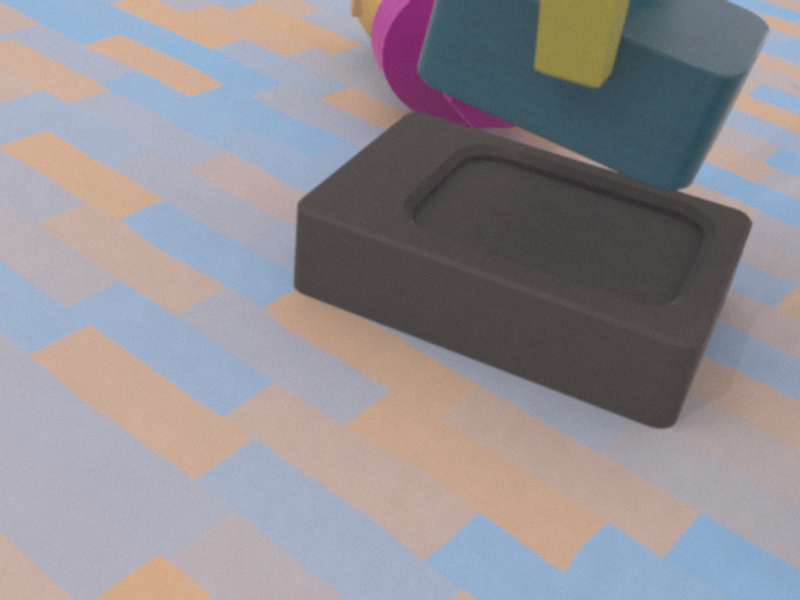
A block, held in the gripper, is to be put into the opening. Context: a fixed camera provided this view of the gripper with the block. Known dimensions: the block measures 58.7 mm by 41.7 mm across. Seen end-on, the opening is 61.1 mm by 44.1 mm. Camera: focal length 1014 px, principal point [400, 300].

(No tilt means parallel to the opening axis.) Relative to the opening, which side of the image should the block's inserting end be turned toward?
Right
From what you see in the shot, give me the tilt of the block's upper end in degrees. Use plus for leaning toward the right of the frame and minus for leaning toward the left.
8°
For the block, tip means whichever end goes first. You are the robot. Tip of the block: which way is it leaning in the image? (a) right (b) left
b
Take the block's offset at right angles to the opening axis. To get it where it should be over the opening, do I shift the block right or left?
right
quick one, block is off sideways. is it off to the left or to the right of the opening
to the left
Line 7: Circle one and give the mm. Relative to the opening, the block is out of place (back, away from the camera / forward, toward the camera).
Forward, toward the camera, 4.8 mm
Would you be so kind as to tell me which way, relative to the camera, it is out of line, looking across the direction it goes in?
Toward the camera
